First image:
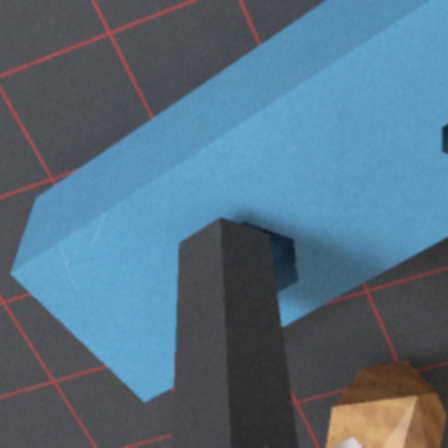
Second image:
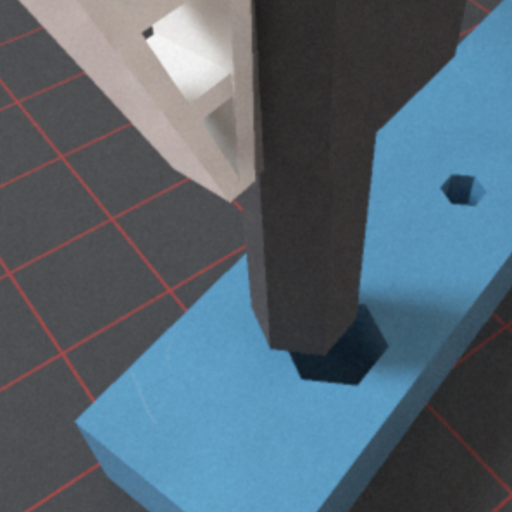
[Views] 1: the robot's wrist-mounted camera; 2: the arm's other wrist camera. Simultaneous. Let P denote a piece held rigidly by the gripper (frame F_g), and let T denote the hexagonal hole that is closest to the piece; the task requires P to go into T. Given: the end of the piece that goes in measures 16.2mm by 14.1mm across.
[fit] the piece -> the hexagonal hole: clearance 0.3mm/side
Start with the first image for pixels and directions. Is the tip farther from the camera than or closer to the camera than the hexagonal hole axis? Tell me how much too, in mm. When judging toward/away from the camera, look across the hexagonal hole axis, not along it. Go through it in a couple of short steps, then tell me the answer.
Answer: The first image: tip at (226, 254), hexagonal hole at (250, 264)
The second image: tip at (303, 316), hexagonal hole at (334, 340)
Let g be the gap along the axis, d the offset away from the first image's camera, and s the offset to the right in the first image
s ≈ -3.7 mm
In the first image it looks -1.5 mm out along the axis: 0.64 g + 0.77 d + 0.02 s = -1.5
In the second image it looks 3.4 mm out along the axis: 0.51 g - 0.79 d + 0.33 s = 3.4
Solving: g = 2.7 mm, d = -4.1 mm
Answer: Closer, 4.1 mm
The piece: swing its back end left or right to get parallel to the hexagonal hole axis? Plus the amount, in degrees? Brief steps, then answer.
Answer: Tip at (226, 254)
30 mm back along its center line: (235, 414)
If it were straight, that would be at (232, 415)
The difference has a component of 2.7 px right
At about 8.21 px/mm, that's 2.7 / 8.21 = 0.3 mm
Its back end leans asin(0.3 / 30) = 1° that way, so its tip points left
Answer: Left, 1 degree
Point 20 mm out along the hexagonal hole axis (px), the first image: (258, 360)
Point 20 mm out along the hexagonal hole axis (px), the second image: (338, 264)
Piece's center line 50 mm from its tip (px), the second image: (304, 48)
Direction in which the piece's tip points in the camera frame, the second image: [-0.01, 0.60, 0.80]
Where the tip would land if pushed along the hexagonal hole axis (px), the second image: (303, 325)
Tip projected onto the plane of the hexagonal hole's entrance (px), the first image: (226, 244)
